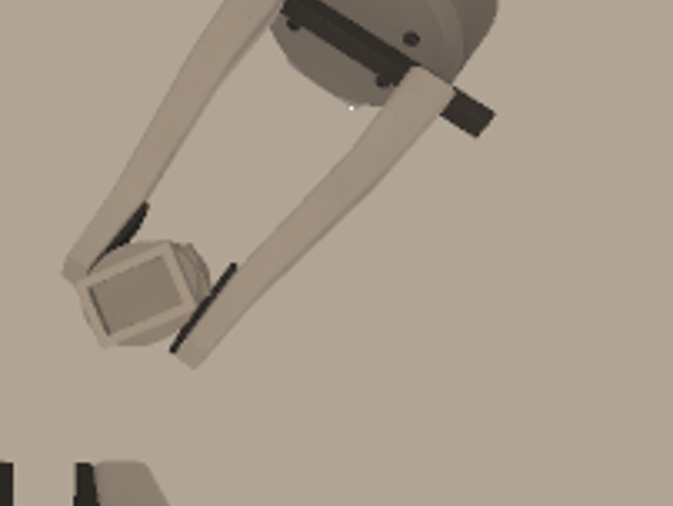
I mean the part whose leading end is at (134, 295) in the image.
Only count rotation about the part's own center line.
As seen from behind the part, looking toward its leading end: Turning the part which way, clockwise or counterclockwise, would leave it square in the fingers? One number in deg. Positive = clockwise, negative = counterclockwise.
31.9
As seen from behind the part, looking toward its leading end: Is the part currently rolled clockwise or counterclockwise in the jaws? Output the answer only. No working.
Counterclockwise
